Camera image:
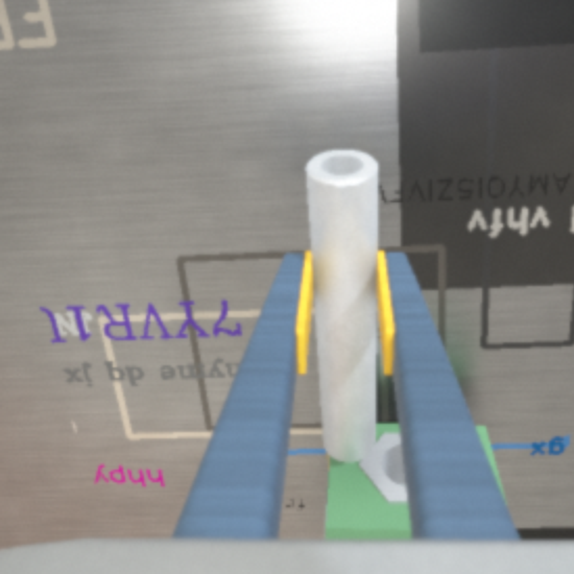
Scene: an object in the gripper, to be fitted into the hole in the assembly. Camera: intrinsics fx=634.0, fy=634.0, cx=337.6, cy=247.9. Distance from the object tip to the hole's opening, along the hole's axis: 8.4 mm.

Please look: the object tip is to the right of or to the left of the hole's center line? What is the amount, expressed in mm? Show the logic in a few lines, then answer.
Leading end at (349, 440), hole at (413, 464)
Gap along the axis ≈ 8.4 mm
Pushed straight in, it lands at (349, 460)
Its miss has a component of 64.9 px to the left
Scale that way ≈ 3.08 px/mm
Offset = 64.9 / 3.08 = 21.1 mm
Answer: left, 21.1 mm
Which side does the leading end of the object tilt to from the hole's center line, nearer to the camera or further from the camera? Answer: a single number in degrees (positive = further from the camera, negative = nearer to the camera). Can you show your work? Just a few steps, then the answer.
If it were straight, the object would be seen about 50° from end-on
It's seen about 38° from end-on
Its tail end leans 50 - 38 = 12° nearer to the camera, so its leading end points further from the camera
Answer: 12
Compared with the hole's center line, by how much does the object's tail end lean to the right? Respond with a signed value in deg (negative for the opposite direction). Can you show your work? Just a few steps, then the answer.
Leading end at (349, 440)
50 mm back along its center line: (346, 323)
If it were straight, that would be at (349, 303)
The difference has a component of 1.1 px to the left
At about 3.51 px/mm, that's 1.1 / 3.51 = 0.3 mm
Its tail end leans asin(0.3 / 50) = 0° that way
Answer: 0
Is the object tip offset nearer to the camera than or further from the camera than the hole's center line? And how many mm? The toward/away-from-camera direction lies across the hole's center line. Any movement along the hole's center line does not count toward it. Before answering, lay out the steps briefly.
Leading end at (349, 440), hole at (413, 464)
Gap along the axis ≈ 8.4 mm
Pushed straight in, it lands at (349, 460)
Its miss has a component of 0.6 px further from the camera
Scale that way ≈ 2.17 px/mm
Offset = 0.6 / 2.17 = 0.3 mm
Answer: further, 0.3 mm
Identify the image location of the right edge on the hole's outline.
(446, 466)
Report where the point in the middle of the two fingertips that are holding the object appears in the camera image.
(344, 269)
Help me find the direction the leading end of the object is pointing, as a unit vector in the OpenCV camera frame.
[0.03, 0.82, 0.57]
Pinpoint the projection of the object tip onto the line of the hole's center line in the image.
(415, 444)
